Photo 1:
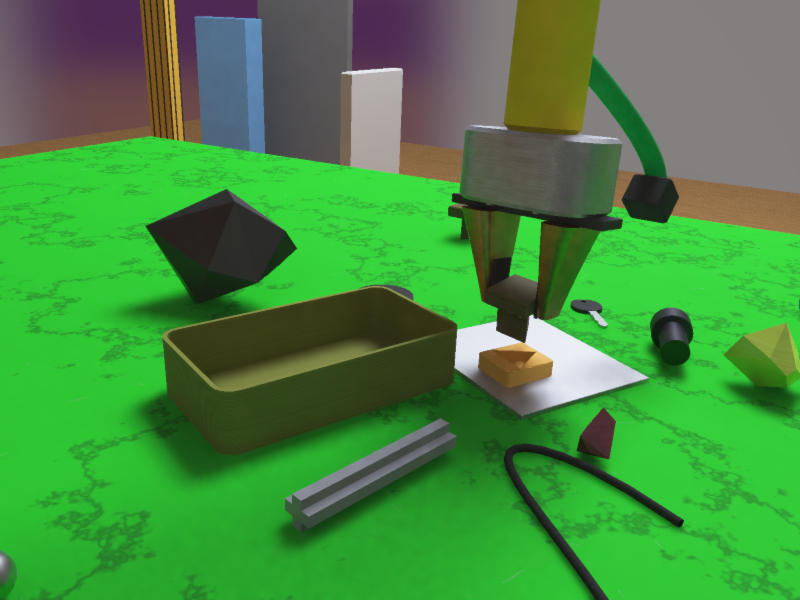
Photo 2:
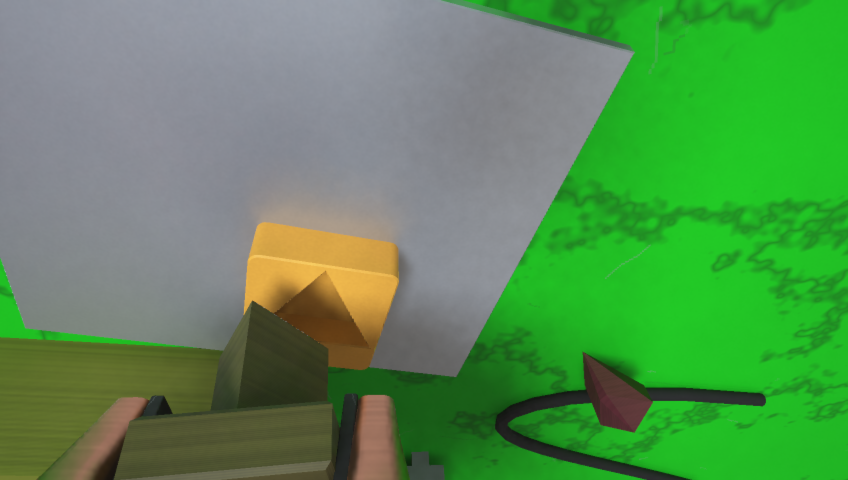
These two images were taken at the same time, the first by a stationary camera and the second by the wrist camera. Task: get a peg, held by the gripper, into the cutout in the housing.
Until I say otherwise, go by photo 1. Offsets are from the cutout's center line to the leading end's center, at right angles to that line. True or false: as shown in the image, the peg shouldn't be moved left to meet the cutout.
True
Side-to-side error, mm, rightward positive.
-1.2 mm
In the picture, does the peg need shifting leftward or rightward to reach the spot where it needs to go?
It needs shifting rightward.
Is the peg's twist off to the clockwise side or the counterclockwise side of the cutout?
counterclockwise
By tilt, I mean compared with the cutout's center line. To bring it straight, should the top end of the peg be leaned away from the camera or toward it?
Lean it 7 degrees away from the camera.
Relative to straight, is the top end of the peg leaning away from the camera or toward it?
It leans 7 degrees toward the camera.
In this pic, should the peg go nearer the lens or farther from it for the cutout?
Nearer
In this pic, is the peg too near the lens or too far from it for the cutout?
Too far
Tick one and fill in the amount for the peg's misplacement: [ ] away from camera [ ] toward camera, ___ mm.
Away from camera, 11.9 mm
